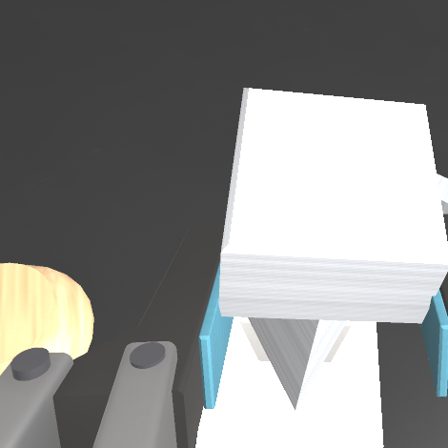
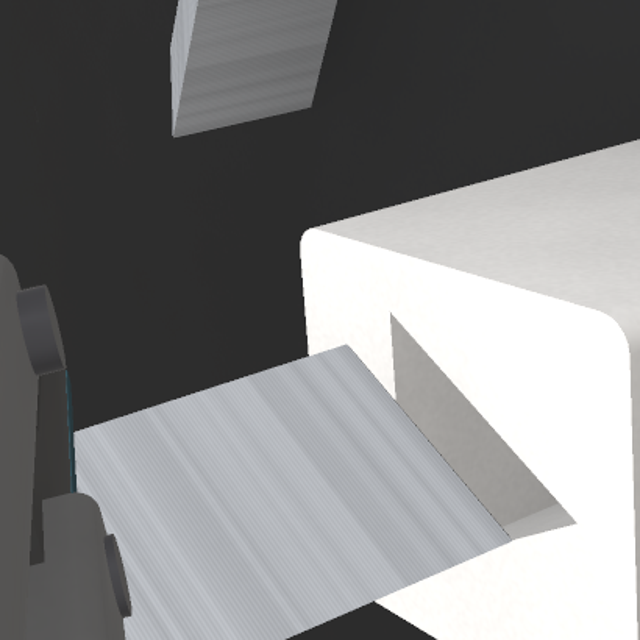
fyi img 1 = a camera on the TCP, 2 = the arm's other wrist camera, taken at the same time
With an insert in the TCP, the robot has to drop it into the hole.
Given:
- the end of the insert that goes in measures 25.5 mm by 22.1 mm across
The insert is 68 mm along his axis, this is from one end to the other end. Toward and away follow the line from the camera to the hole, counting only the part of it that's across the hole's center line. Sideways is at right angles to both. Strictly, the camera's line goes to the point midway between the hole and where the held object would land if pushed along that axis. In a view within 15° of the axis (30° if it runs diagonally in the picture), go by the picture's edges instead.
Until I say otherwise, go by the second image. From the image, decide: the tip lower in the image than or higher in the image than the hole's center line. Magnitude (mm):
Lower, 0.1 mm
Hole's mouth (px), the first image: (295, 356)
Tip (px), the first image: (297, 346)
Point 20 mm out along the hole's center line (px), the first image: (304, 317)
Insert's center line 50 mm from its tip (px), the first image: (324, 226)
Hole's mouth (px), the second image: (452, 466)
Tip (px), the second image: (407, 485)
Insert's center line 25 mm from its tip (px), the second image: (188, 571)
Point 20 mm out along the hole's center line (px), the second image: (287, 530)
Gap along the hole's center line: 5.8 mm
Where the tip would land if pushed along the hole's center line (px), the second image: (453, 468)
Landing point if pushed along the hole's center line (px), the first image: (294, 356)
